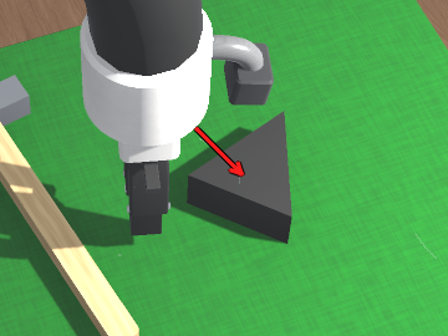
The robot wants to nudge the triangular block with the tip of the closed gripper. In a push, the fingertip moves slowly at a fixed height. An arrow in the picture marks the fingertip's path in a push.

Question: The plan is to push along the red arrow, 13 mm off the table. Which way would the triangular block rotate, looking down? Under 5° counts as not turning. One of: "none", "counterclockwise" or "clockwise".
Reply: none
